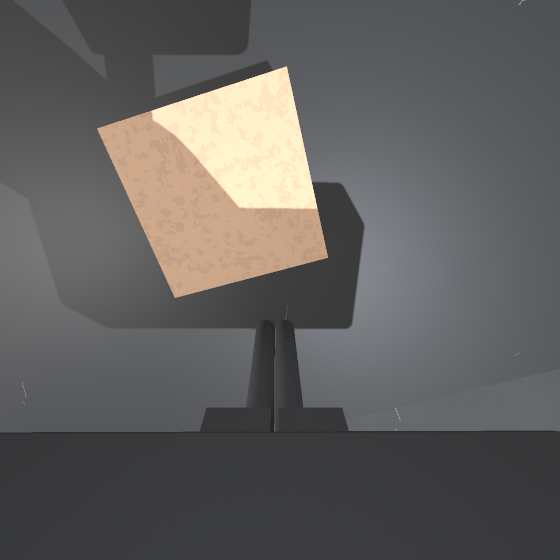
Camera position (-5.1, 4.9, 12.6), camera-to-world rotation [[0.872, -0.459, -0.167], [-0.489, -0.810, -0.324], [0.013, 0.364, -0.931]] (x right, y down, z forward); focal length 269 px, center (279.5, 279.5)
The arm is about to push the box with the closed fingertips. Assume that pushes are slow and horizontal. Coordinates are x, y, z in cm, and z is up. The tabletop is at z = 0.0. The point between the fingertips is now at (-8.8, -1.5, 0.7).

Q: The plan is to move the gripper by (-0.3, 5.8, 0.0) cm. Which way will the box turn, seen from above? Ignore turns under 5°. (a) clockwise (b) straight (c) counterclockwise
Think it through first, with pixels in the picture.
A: The push goes from (275, 328) to (204, 232).
In the picture, it goes mostly up.
The center of mass is at (228, 196).
The push's line passes left of the center of mass.
Pushing up, left of the center of mass, turns it clockwise.
Answer: a
